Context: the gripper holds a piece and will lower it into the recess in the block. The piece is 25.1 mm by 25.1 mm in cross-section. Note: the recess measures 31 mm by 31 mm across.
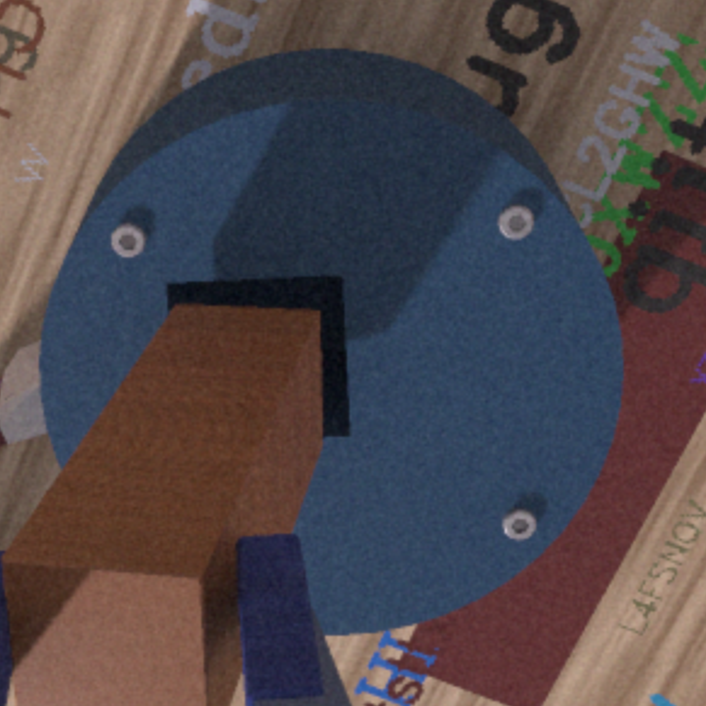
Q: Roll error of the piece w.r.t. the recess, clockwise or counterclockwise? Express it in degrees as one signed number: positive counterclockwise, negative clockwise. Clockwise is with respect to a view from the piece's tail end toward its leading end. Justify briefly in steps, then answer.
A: Across its leading end, its midline runs from [180, 369] to [321, 377]
Matched to the recess, that would run from [180, 371] to [321, 375]
So it's rolled about 1° clockwise
Final answer: -1

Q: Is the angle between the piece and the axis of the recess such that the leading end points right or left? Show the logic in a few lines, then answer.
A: Leading end at [250, 373]
50 mm back along its center line: [176, 520]
If it were straight, that would be at [237, 521]
The difference has a component of 60.7 px left
At about 7.07 px/mm, that's 60.7 / 7.07 = 8.6 mm
Its tail end leans asin(8.6 / 50) = 10° that way, so its leading end points right
Final answer: right

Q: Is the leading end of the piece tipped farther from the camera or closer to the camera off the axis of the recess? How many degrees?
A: 1 degree closer

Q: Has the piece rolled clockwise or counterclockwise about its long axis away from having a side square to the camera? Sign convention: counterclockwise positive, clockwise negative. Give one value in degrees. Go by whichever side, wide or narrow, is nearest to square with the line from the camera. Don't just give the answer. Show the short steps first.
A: Across its leading end, its midline runs from [180, 369] to [321, 377]
Square to the camera, that would run from [186, 340] to [315, 406]
So it's rolled about 27° counterclockwise
Final answer: 27

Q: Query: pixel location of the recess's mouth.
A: [259, 360]

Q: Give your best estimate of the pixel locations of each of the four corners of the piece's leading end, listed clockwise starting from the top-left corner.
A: [176, 303], [320, 309], [323, 443], [184, 434]

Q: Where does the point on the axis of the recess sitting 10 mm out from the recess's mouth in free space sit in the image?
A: [257, 384]

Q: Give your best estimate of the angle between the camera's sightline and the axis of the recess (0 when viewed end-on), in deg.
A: 24

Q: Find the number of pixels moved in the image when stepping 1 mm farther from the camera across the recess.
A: 5.2

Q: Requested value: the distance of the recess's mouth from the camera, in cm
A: 26.6 cm

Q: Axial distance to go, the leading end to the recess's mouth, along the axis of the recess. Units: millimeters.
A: 6.8 mm

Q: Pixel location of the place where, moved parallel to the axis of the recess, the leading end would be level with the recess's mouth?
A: [251, 357]

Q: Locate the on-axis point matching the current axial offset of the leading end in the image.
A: [258, 376]

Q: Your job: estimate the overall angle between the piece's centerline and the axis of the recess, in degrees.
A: 10
